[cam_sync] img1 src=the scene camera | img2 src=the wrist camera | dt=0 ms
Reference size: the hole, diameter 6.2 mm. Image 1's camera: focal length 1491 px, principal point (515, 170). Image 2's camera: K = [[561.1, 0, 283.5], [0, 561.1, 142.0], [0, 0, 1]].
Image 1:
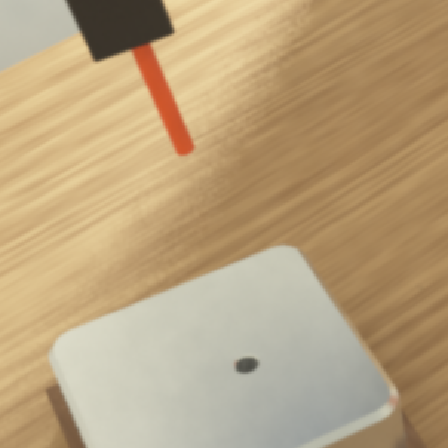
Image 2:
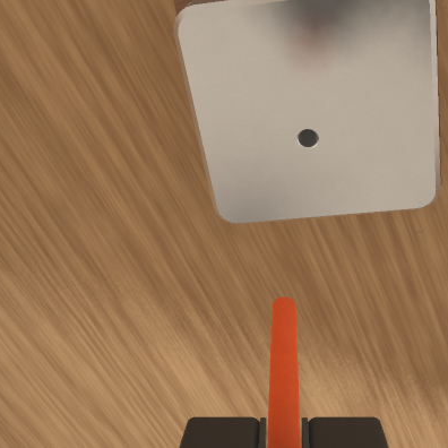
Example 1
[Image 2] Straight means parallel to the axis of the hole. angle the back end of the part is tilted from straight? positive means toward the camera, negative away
+7°
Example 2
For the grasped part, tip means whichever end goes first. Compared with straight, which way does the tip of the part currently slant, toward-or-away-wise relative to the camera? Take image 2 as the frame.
Away from the camera
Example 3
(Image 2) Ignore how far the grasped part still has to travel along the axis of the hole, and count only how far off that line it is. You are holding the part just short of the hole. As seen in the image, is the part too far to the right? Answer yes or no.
No
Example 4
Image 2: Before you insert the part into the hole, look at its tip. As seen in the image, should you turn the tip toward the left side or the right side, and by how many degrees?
The right side, 3 degrees
